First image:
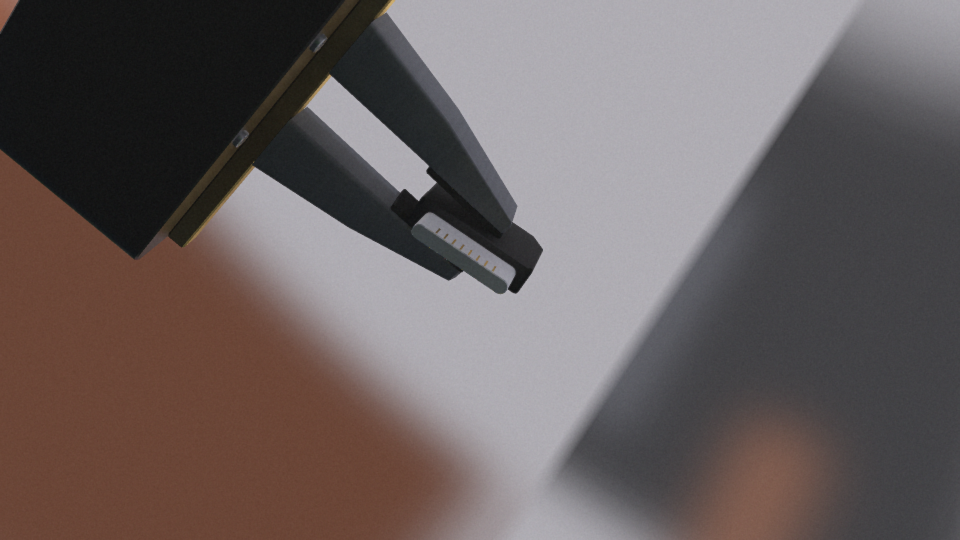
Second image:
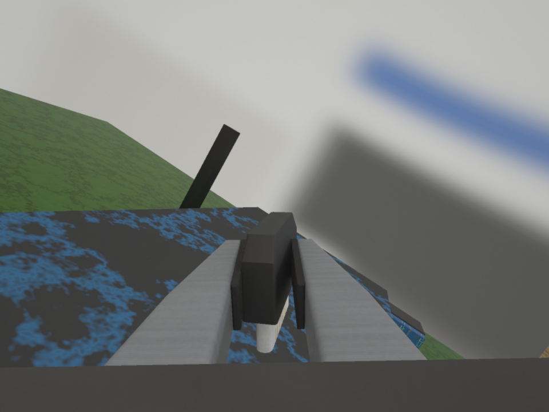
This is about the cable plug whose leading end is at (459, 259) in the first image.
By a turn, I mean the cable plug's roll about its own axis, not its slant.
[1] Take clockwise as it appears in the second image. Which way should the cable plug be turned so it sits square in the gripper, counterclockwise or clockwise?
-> Counterclockwise

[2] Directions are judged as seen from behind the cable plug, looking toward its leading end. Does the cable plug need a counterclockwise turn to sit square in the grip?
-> Yes

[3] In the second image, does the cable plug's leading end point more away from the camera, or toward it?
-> Away

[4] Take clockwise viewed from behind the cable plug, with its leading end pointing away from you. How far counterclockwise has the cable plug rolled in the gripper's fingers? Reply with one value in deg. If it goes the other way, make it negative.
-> -12
